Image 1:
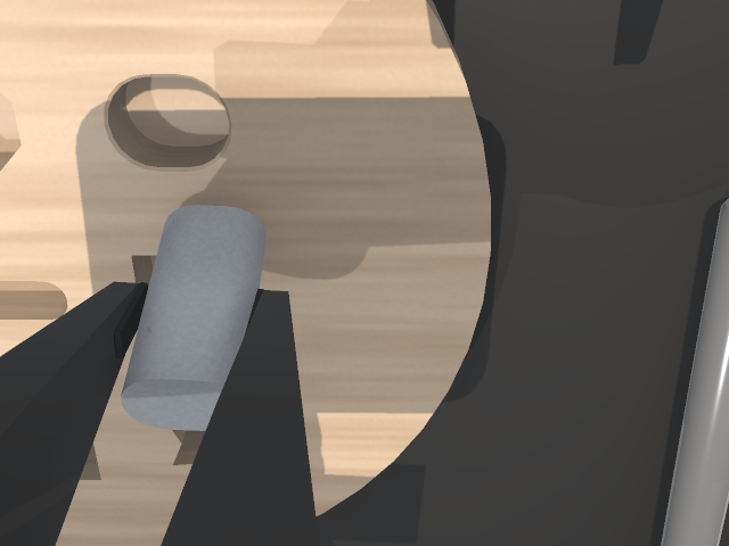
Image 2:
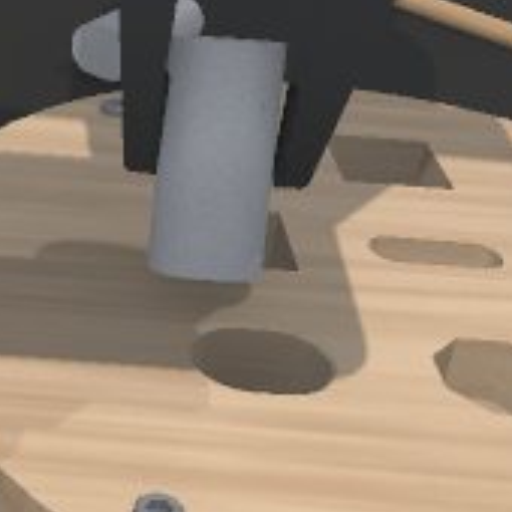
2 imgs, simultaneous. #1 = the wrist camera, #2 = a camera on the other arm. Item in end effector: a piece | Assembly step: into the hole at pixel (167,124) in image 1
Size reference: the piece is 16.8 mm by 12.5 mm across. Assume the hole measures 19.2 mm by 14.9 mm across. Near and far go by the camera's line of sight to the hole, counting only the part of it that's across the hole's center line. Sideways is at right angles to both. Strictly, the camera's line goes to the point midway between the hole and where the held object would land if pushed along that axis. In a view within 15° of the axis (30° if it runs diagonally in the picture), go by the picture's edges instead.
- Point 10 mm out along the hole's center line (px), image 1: (152, 146)
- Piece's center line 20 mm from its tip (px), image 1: (197, 326)
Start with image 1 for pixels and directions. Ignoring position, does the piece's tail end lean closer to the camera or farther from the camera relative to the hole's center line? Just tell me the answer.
Farther
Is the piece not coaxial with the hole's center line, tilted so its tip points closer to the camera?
Yes
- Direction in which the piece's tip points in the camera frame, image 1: [0.01, -0.74, 0.68]
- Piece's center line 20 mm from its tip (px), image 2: (217, 136)
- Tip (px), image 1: (215, 233)
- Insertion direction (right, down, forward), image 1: [0.03, -0.49, 0.87]
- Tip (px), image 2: (203, 270)
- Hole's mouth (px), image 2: (261, 357)
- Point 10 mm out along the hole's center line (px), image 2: (274, 296)
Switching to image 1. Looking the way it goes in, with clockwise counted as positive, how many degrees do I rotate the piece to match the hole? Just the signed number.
-3
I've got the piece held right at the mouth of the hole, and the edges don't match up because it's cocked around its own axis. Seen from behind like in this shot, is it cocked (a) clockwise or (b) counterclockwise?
a
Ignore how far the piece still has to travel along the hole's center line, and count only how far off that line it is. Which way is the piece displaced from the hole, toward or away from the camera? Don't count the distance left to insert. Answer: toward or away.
away
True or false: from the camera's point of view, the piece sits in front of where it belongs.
False
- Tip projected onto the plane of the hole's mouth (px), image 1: (217, 227)
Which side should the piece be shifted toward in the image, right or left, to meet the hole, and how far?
Left, 14.7 mm
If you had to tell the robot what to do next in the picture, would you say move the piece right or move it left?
I'd say move it left.
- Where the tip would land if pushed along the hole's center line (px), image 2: (201, 282)
